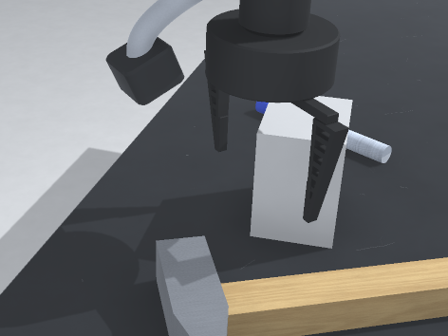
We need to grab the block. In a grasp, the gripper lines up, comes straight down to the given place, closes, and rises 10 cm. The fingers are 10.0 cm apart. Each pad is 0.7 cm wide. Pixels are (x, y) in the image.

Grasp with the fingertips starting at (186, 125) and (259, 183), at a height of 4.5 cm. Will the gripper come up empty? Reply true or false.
true
